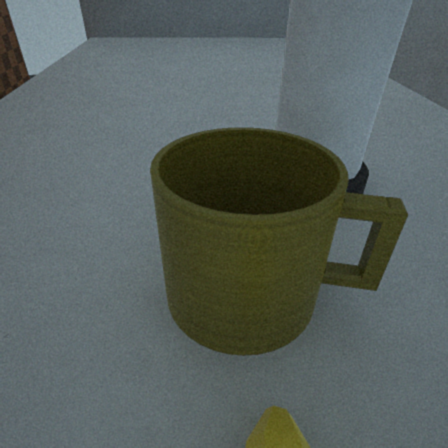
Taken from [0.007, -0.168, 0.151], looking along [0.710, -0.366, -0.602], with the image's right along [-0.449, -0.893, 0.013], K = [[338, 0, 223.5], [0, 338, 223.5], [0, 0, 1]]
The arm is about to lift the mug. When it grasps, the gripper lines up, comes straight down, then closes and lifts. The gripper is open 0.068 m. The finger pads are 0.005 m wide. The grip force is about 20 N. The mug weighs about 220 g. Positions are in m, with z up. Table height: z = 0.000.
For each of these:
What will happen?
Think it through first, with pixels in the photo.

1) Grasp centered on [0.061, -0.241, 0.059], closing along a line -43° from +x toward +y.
Open fingertips: [331, 381] and [337, 235]
Their height above the table: 0.059 m
Way in: a finger hits the mug at [345, 186].
Answer: A finger hits the mug on the way in.
